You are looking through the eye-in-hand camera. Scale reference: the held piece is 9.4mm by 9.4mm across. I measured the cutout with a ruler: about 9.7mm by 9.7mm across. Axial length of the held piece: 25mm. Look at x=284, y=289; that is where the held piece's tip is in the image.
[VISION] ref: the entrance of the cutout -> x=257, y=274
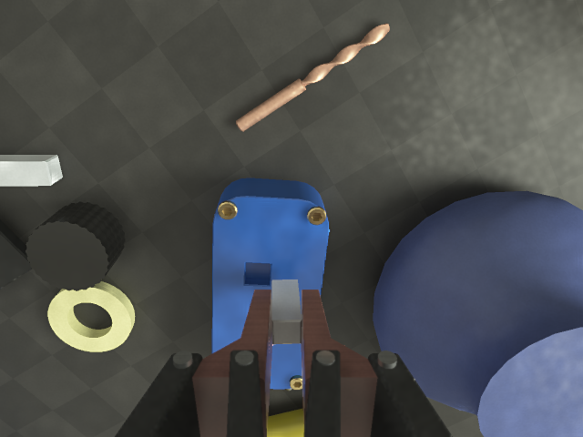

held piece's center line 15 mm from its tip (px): x=286, y=313
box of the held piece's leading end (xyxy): [273, 279, 296, 299]
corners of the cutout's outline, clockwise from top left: x=245, y=263, x=271, y=264, x=269, y=285, x=244, y=284
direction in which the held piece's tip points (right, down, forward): [-0.04, -0.38, 0.92]
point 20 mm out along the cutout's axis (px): x=255, y=305
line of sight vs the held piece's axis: 32.4°
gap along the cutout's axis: 7.0 mm
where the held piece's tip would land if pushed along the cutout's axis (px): x=284, y=279
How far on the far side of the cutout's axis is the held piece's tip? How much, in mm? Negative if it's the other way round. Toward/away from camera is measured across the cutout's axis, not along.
2.1
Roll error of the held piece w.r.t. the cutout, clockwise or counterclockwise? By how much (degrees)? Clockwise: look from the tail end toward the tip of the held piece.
counterclockwise, 4.7°
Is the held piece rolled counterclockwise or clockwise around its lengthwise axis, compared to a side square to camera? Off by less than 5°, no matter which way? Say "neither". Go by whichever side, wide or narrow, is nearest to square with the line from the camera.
neither
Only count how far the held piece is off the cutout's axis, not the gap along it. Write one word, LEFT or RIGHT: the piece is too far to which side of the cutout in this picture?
RIGHT
